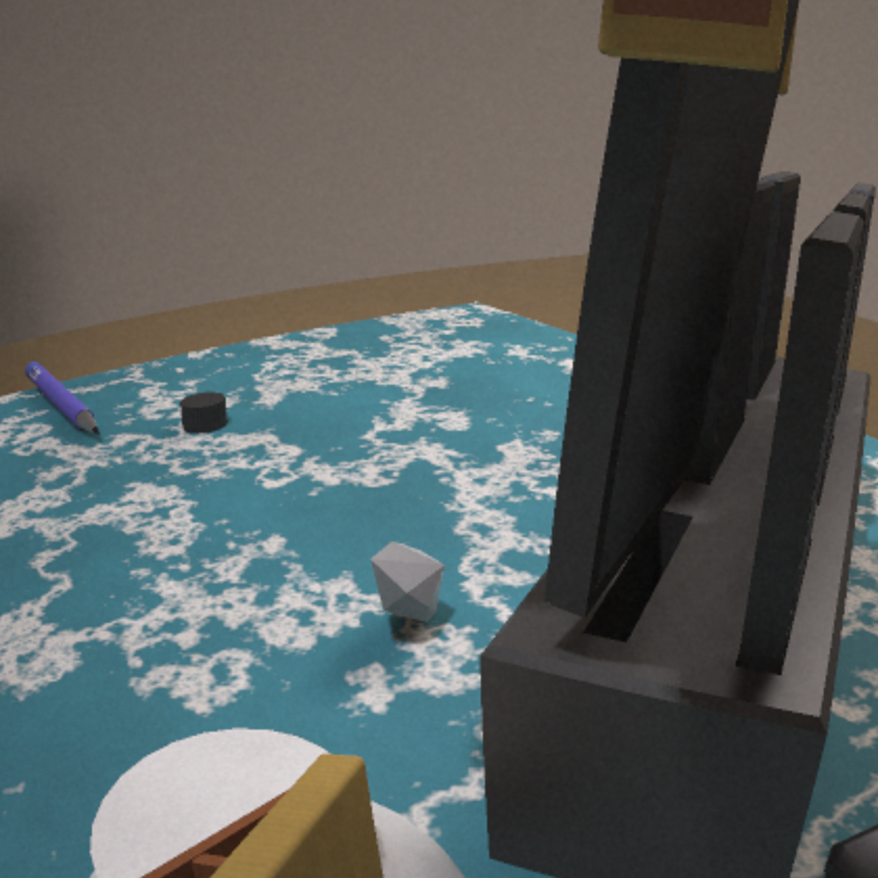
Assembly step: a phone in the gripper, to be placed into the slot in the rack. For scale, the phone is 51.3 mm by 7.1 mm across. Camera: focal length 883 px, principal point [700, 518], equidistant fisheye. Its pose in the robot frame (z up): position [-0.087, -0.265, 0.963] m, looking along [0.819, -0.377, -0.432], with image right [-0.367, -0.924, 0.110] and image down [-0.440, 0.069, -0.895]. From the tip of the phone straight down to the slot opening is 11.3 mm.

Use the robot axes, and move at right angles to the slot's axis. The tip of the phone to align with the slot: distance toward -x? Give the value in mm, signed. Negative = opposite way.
-6

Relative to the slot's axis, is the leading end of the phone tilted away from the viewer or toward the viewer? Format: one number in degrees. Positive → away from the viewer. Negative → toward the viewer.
9

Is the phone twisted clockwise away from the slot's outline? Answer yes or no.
Yes

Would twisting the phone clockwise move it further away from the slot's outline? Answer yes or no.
Yes

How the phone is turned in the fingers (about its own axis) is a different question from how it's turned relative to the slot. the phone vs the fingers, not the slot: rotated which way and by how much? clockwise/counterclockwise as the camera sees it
clockwise, 11°

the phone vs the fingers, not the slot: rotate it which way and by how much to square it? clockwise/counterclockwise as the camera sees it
counterclockwise, 11°

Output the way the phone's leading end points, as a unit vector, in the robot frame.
[0.18, 0.02, -0.98]

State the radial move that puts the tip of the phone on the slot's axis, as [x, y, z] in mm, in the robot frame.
[6.0, -6.4, 0.0]

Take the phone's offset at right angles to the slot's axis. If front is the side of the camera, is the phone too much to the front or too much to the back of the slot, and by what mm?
Too much to the front, 8 mm.

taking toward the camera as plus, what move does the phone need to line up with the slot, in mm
-8 mm

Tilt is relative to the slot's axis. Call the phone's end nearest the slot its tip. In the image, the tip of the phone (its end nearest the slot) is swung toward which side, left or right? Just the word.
left

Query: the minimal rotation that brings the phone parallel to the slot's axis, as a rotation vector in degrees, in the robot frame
[-1, 10, 0]
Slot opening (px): [645, 567]
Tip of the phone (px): [626, 531]
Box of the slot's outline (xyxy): [582, 509, 693, 642]
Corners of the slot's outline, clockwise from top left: [659, 509], [693, 516], [626, 642], [582, 632]
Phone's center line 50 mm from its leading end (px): [676, 264]
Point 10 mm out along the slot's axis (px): [649, 520]
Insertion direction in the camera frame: [-0.11, 0.90, 0.43]
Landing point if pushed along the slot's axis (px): [622, 586]
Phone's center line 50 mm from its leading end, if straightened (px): [652, 248]
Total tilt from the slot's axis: 10 deg
